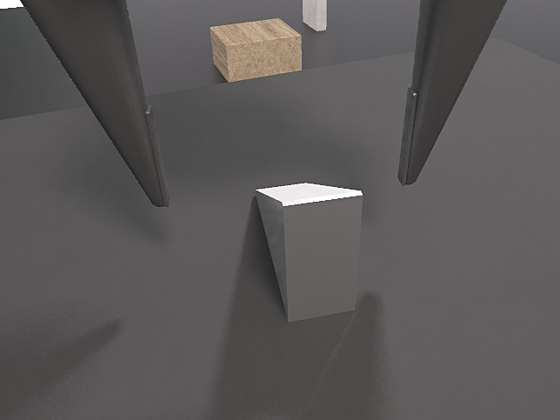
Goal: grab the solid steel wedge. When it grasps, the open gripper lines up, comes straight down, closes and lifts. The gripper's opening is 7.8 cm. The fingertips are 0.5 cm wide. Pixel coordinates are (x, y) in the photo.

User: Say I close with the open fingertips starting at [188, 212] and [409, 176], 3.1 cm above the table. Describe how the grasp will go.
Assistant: It's held firmly, and lifts cleanly.
